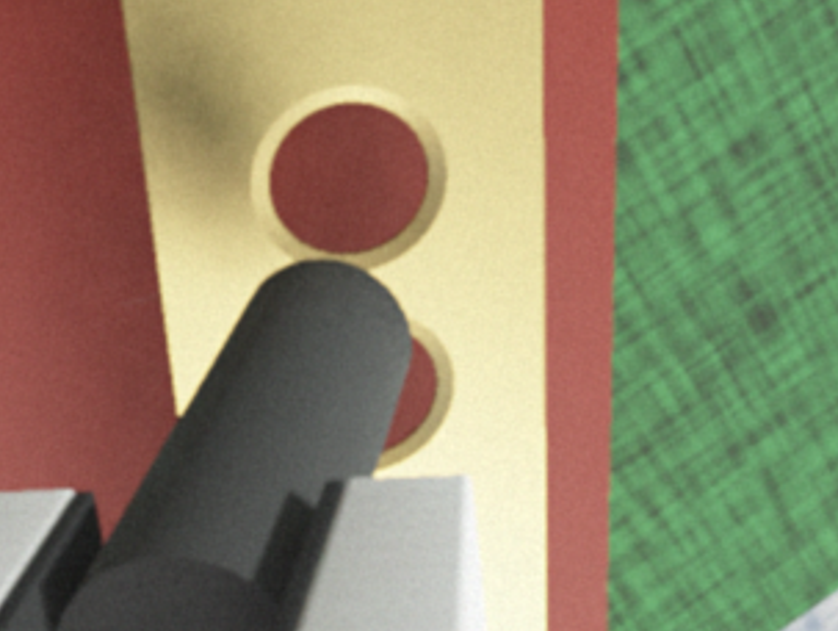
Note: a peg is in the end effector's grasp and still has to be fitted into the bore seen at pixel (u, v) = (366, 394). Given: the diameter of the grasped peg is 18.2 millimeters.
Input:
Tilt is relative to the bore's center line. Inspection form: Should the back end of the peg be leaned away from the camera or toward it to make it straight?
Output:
The back end should be leaned 15° away from the camera.
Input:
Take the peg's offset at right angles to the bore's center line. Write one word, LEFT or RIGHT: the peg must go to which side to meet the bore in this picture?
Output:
RIGHT
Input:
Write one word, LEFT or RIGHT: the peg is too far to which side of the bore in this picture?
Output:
LEFT
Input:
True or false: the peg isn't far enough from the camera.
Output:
True
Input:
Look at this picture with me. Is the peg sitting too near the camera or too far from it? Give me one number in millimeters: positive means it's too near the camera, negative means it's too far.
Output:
+18.9 mm
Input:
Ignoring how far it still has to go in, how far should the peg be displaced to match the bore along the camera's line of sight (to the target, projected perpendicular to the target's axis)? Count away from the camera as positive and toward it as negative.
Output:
+18.9 mm
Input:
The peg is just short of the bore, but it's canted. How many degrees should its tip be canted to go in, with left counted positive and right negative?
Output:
+18°
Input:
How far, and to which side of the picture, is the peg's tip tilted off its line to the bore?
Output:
18° to the right
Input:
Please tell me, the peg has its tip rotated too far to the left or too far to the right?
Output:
Too far to the right.
